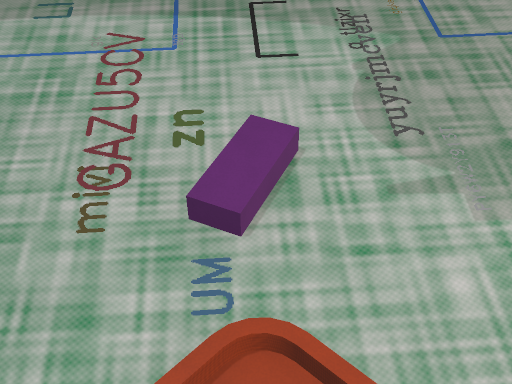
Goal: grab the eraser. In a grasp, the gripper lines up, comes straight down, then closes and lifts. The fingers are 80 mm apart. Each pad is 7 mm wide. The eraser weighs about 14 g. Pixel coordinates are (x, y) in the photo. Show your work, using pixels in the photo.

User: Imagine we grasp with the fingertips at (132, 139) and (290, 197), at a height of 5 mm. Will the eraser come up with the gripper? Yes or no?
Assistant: Way in: clear.
The fingers overlap it by 8 mm from their tips.
Width at the pads: 23 mm
Once gripped, the pads press on it about 5° from head-on.
Weight: about 14 g
Center of mass: (246, 171), 4 mm horizontally from the middle of where it's gripped
The pads can hold that.
Answer: Yes
